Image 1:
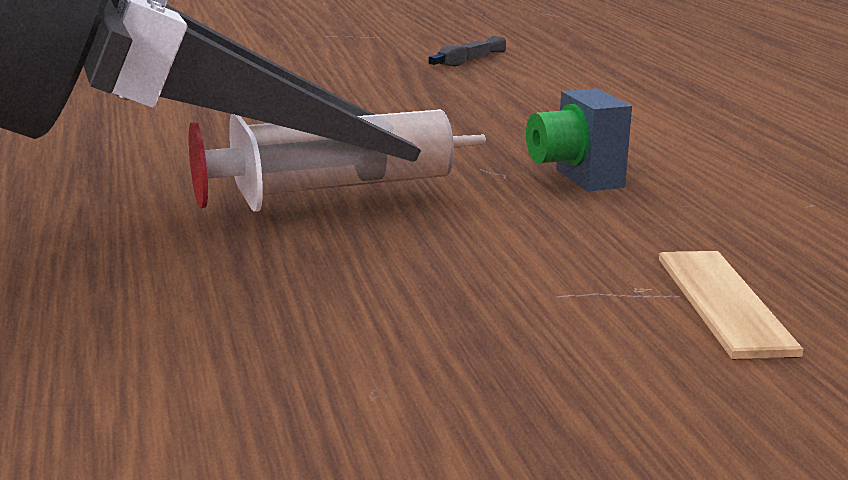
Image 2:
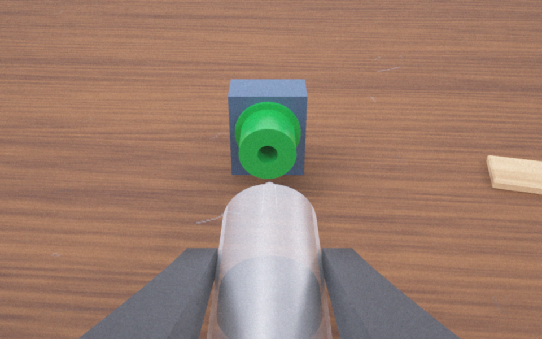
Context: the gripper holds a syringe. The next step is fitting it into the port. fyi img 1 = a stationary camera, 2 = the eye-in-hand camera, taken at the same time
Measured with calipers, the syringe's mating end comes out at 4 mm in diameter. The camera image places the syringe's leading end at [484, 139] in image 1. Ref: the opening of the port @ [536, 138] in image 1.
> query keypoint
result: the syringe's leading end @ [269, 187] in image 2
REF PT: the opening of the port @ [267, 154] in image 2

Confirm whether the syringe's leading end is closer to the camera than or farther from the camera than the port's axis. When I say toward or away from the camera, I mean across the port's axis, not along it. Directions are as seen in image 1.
Closer
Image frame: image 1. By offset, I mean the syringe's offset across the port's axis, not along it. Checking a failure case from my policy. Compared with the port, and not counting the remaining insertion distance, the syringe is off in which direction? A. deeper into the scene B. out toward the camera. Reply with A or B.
B
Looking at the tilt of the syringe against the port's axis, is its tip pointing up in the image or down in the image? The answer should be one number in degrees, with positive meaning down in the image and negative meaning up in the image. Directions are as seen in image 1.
0
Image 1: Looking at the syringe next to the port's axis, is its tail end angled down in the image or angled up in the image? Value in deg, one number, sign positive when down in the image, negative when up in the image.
0
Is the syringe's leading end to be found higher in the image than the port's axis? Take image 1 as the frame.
Yes
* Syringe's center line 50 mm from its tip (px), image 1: [343, 152]
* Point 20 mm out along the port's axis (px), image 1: [483, 143]
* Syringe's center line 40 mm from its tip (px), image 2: [269, 299]
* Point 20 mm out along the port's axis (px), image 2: [267, 191]
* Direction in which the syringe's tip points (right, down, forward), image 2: [0.00, -0.53, 0.85]
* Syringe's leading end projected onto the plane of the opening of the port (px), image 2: [269, 150]
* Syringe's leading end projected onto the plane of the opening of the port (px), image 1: [537, 134]
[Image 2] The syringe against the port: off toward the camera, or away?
toward the camera
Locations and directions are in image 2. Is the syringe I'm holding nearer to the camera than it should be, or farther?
It's nearer than it should be.
